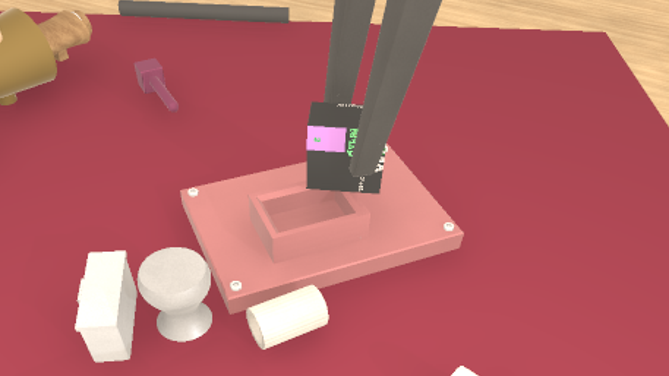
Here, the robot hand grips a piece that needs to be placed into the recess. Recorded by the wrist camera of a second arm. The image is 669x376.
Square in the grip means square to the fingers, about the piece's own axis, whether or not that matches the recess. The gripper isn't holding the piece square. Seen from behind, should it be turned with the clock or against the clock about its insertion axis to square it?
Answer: It should be turned against the clock.
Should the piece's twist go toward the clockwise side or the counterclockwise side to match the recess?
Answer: counterclockwise
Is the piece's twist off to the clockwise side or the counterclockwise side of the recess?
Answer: clockwise
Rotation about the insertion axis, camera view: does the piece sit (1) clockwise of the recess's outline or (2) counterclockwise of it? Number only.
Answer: 1
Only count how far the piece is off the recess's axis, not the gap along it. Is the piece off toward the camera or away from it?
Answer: away
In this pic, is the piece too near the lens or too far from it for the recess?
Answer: Too far
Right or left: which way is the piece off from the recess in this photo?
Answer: It's off to the right.
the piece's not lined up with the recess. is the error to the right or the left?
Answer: to the right
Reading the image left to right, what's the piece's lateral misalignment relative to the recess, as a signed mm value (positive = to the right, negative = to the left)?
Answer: +15.5 mm
